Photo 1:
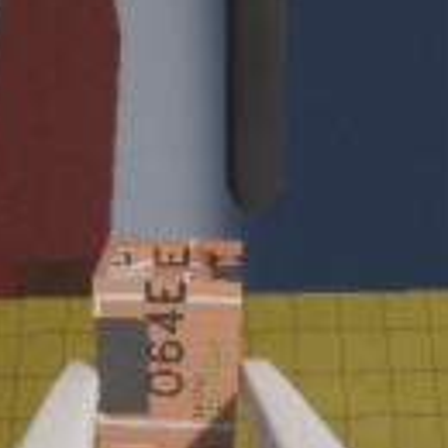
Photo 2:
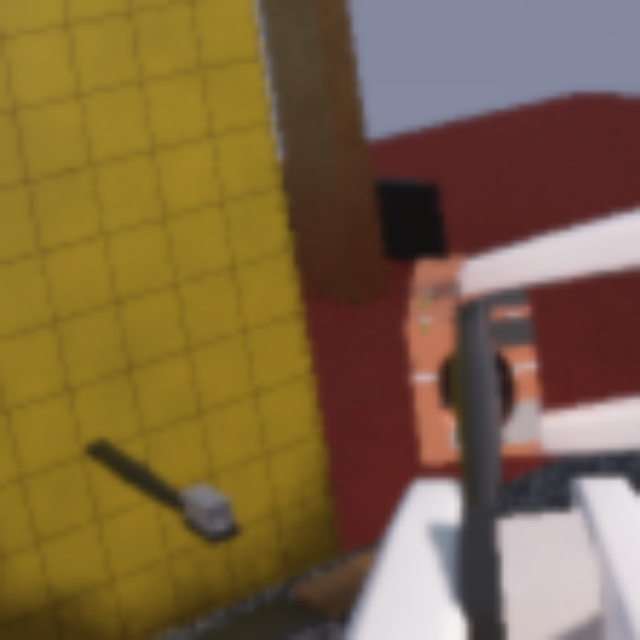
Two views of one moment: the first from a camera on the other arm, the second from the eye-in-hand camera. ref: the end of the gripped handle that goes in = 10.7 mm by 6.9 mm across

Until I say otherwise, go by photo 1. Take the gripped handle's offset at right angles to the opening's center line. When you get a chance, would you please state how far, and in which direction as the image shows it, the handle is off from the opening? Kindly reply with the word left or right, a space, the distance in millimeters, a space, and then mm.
right 15.6 mm
